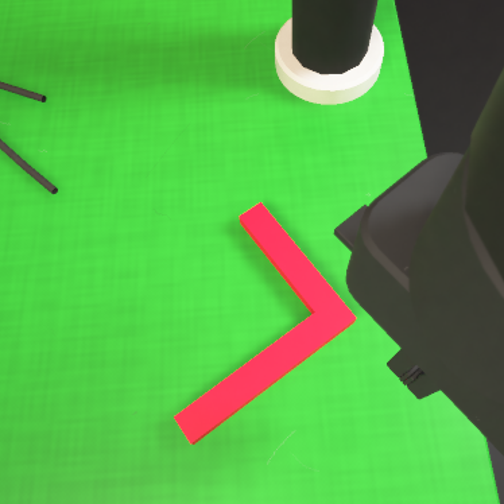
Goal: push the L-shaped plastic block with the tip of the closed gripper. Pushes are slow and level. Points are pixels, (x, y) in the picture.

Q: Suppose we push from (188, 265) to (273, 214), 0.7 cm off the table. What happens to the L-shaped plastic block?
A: It slides, and turns clockwise by about 20° (seen from above).
